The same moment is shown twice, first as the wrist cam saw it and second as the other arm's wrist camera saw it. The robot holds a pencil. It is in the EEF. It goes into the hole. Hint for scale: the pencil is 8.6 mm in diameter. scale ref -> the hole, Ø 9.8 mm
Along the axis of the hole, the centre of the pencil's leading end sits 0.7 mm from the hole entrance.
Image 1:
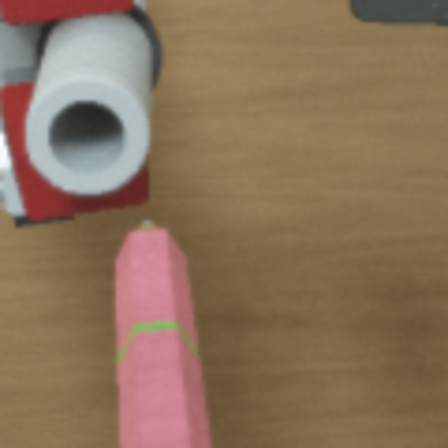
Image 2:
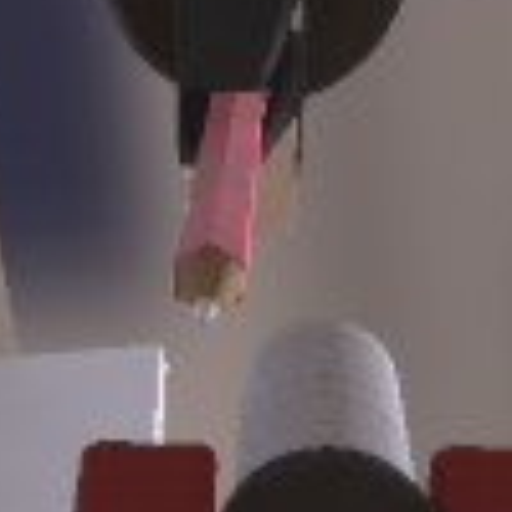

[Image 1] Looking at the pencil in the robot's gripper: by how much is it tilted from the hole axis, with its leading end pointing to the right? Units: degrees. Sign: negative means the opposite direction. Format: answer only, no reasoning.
-2
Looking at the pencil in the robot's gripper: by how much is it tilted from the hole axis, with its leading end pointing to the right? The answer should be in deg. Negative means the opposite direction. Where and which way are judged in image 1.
-2
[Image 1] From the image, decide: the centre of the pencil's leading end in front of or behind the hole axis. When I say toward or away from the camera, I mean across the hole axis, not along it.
Behind
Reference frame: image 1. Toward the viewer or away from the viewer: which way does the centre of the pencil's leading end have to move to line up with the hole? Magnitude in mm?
10.7 mm toward
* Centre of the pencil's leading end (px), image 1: (147, 224)
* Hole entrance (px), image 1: (87, 137)
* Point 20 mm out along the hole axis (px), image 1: (78, 195)
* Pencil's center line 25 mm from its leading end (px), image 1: (153, 304)
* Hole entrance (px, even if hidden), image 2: (319, 388)
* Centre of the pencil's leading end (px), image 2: (202, 320)
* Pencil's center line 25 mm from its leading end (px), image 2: (216, 238)
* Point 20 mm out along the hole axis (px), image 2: (316, 321)
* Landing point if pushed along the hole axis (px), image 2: (202, 322)
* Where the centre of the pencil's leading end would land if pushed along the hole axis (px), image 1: (147, 222)
